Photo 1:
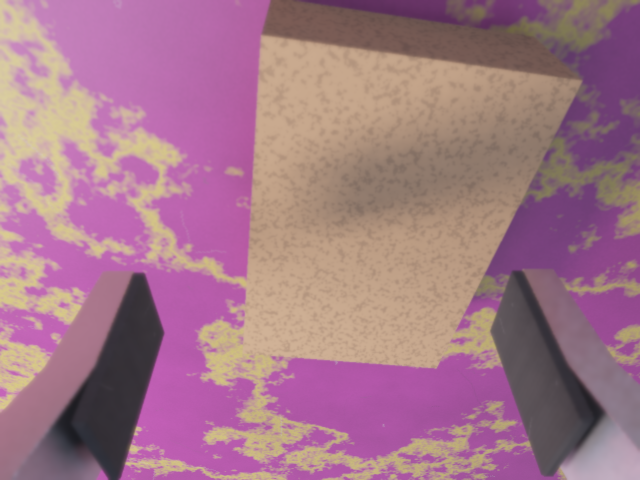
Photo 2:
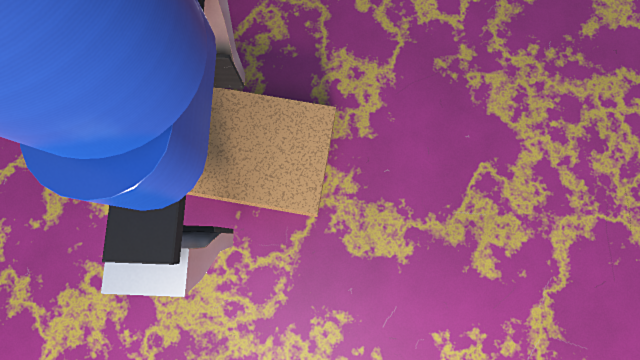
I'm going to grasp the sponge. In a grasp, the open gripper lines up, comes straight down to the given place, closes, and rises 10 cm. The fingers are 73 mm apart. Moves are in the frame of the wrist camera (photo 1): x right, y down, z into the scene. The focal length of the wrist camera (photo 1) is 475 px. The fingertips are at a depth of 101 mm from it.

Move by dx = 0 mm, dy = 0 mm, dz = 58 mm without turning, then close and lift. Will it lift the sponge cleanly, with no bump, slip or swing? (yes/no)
no

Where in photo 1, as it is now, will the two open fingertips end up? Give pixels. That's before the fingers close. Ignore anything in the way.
(216, 279) and (435, 277)

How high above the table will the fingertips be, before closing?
7 mm
